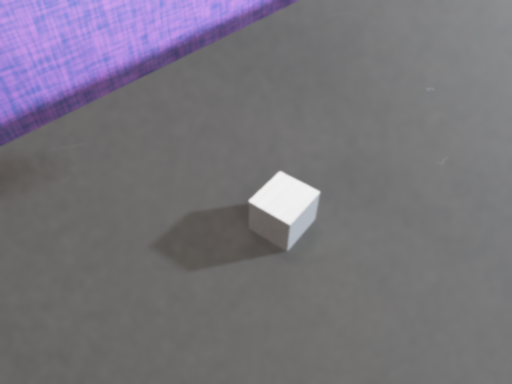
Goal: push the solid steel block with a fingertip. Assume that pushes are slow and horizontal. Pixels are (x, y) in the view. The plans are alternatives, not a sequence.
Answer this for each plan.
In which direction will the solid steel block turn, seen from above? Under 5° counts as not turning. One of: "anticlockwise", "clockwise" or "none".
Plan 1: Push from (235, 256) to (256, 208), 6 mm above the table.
clockwise
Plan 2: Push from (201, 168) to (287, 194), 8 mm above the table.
clockwise
